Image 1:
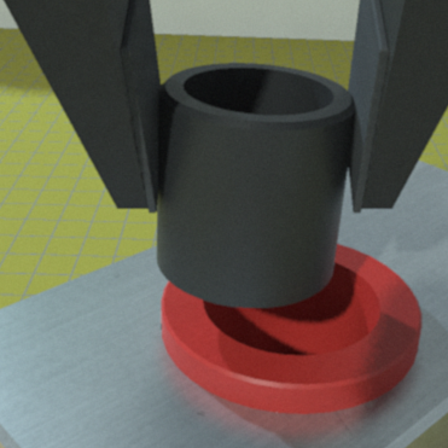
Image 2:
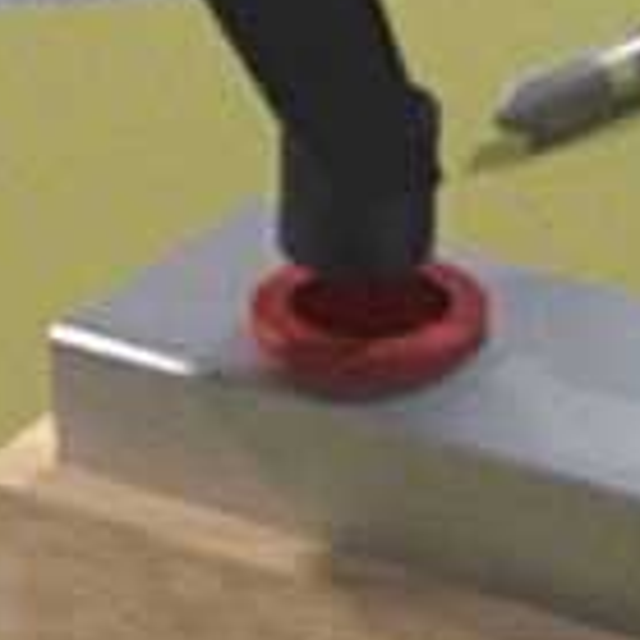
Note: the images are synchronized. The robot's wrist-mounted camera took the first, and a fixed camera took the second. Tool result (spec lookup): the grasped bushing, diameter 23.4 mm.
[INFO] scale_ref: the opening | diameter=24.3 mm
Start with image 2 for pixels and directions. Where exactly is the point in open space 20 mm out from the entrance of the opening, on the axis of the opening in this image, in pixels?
(370, 179)
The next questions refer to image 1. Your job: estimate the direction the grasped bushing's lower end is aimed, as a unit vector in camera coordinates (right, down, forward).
[-0.07, 0.89, 0.45]
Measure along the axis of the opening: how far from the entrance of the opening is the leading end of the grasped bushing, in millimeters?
6.6 mm
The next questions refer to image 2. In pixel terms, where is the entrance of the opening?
(370, 301)
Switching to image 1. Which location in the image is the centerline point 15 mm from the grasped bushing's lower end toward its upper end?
(253, 152)
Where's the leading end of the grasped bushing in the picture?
(245, 257)
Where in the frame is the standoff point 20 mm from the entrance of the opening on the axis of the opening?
(301, 166)
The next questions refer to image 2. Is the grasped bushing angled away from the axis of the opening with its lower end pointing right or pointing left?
Left
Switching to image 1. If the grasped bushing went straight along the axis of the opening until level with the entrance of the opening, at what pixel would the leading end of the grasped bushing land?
(243, 298)
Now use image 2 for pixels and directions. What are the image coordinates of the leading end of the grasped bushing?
(356, 243)
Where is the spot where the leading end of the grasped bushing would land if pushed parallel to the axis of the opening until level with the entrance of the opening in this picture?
(356, 282)
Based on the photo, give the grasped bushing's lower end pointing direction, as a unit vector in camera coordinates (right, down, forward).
[-0.08, 0.88, 0.47]
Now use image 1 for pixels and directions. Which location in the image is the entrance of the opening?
(291, 298)
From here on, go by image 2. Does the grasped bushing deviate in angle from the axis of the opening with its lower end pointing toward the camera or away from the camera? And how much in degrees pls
Away, 2 degrees
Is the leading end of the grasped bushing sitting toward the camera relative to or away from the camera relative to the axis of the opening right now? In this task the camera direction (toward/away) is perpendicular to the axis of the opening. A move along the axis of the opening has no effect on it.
Away
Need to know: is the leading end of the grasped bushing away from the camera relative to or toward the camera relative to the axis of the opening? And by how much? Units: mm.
Away, 6.2 mm
